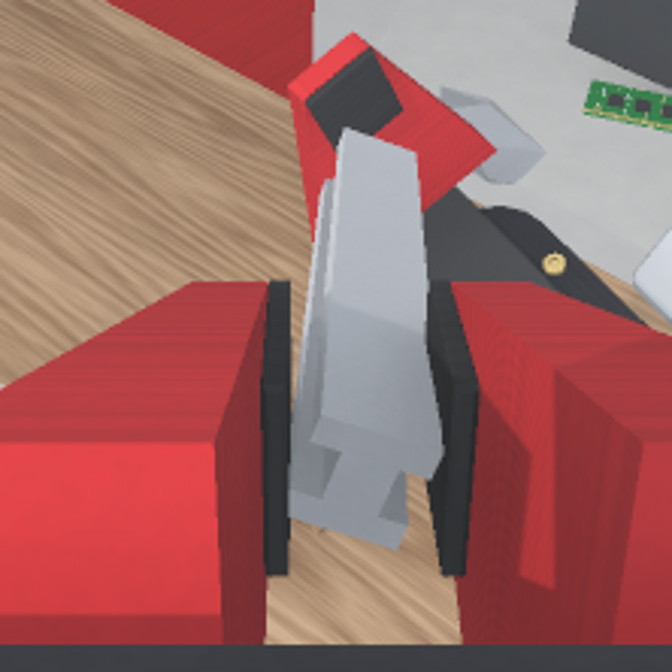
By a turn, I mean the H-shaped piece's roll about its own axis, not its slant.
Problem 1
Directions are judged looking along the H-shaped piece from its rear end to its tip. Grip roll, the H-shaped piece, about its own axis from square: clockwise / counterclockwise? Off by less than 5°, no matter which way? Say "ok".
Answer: Clockwise
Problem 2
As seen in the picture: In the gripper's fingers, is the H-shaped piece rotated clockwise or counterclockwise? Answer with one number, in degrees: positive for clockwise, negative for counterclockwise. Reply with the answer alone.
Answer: 19
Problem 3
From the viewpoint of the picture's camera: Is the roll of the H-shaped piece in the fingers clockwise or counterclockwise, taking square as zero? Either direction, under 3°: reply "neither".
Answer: Clockwise
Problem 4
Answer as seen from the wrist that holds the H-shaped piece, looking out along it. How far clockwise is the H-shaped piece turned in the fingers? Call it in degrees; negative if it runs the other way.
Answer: 19
